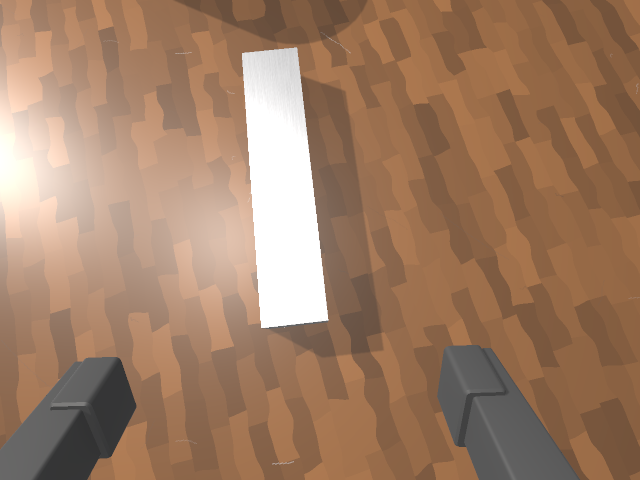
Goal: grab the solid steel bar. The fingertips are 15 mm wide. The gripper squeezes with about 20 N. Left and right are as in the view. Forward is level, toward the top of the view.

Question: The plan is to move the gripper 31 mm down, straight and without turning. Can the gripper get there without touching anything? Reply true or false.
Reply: true

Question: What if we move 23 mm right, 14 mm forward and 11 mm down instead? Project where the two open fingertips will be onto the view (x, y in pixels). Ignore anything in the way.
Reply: (234, 327) and (503, 318)
